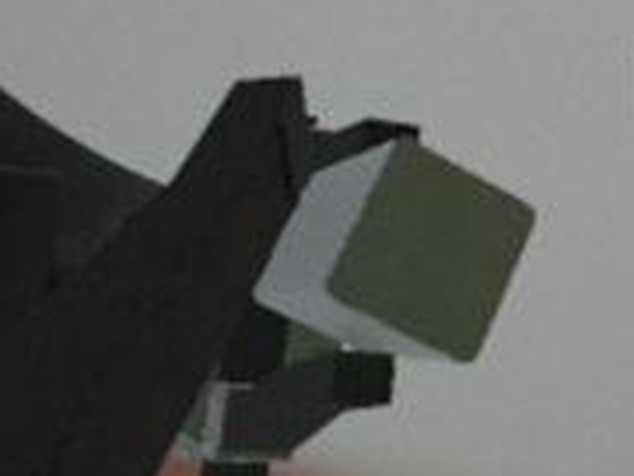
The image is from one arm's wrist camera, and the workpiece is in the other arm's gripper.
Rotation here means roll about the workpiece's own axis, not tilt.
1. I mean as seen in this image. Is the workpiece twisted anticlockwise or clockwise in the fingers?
Clockwise

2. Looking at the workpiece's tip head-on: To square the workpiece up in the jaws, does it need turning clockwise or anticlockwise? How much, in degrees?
Anticlockwise, 20 deg

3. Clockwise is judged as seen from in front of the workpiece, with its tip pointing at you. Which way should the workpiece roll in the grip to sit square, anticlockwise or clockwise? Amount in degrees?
Anticlockwise, 20 deg
